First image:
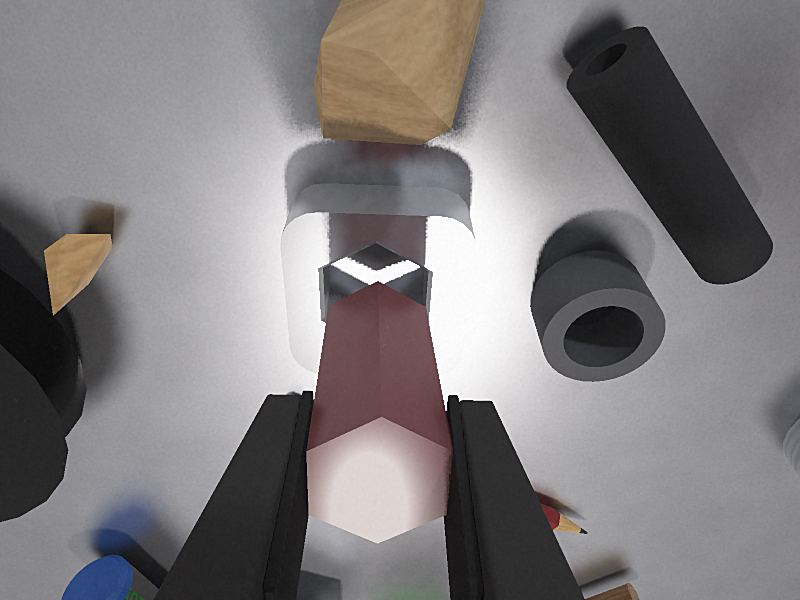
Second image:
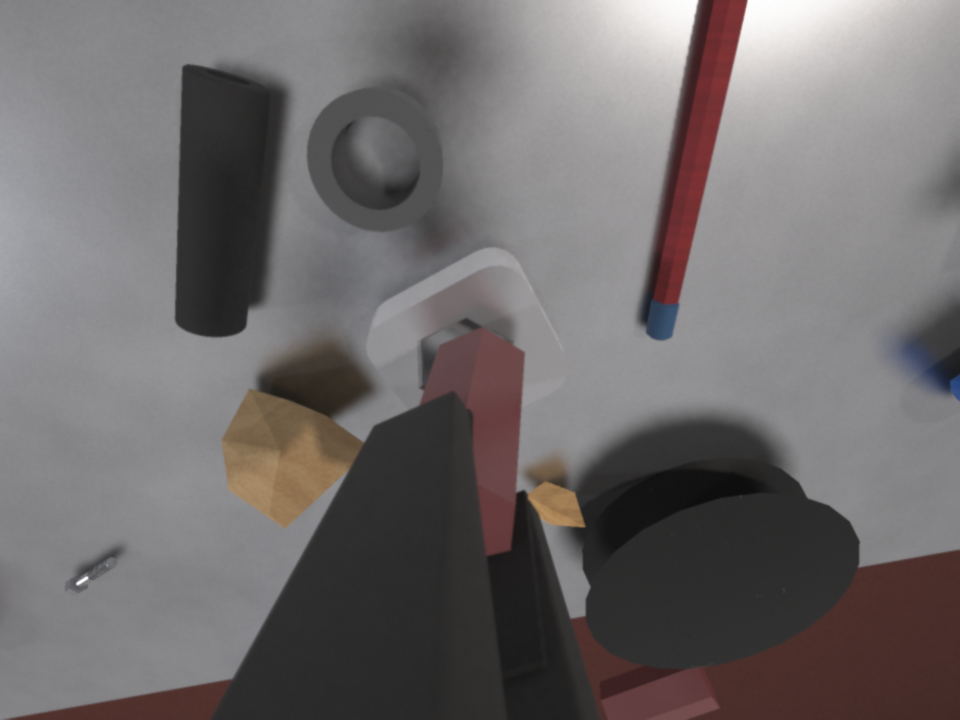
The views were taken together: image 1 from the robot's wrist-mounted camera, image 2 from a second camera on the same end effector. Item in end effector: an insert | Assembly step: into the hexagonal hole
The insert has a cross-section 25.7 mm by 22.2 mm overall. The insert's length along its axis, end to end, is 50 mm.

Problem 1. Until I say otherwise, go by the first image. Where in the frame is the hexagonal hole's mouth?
[375, 296]

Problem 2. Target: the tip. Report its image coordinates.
[376, 331]

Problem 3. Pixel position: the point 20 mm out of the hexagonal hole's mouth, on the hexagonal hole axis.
[372, 352]

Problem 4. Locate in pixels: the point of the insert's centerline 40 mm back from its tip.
[378, 443]

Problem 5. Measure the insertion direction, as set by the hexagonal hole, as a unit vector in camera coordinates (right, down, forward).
[0.00, -0.59, 0.81]

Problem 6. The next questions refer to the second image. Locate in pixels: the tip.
[481, 368]

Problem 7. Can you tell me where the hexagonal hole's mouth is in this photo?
[465, 364]

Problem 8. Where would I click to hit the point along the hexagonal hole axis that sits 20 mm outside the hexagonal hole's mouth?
[468, 406]

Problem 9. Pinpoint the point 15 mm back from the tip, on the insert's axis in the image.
[474, 403]

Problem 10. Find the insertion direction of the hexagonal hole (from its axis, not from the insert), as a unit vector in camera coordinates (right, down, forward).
[-0.07, -0.50, 0.86]

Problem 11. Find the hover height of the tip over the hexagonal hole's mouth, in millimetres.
7 mm

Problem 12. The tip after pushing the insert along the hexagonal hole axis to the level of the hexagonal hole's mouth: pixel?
[479, 355]

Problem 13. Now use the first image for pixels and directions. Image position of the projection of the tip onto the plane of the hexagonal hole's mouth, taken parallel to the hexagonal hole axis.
[377, 313]

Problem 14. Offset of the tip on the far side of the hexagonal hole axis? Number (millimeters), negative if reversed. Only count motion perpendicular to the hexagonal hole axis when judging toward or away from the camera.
5

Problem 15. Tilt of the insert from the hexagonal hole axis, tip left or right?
left

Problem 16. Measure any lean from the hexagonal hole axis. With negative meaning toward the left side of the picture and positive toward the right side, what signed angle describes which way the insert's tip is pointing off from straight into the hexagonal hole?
-2°

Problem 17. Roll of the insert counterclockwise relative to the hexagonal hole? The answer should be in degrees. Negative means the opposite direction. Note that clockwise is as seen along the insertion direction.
0

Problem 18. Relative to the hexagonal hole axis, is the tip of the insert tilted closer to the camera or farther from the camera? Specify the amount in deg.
farther, 10 degrees

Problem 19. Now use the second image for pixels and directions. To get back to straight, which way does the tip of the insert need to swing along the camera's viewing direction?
Away from the camera
